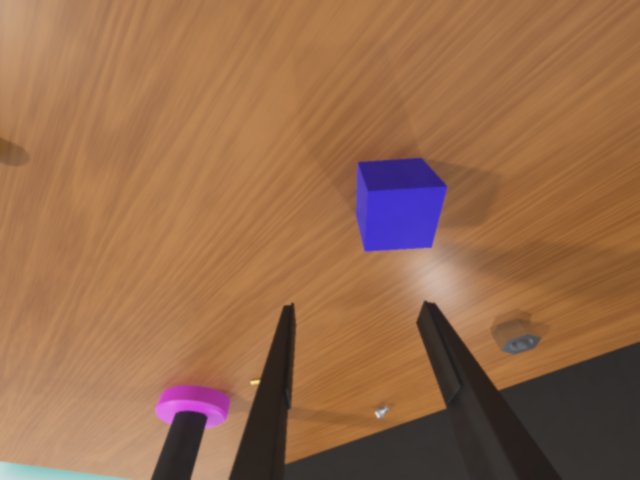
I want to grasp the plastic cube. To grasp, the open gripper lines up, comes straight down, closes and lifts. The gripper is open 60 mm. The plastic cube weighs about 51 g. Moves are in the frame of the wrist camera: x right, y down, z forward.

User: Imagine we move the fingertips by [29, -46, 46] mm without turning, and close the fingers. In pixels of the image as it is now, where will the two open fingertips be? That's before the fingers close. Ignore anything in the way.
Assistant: [345, 224] and [436, 223]

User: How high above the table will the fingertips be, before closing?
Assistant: 11 mm

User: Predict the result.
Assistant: It's held firmly, and lifts cleanly.

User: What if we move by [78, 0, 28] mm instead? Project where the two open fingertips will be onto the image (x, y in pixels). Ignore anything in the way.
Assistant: [431, 300] and [532, 298]

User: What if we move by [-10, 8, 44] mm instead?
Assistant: [285, 306] and [377, 304]

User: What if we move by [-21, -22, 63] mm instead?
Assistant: [274, 258] and [357, 257]

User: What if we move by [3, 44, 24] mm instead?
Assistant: [304, 378] and [408, 376]
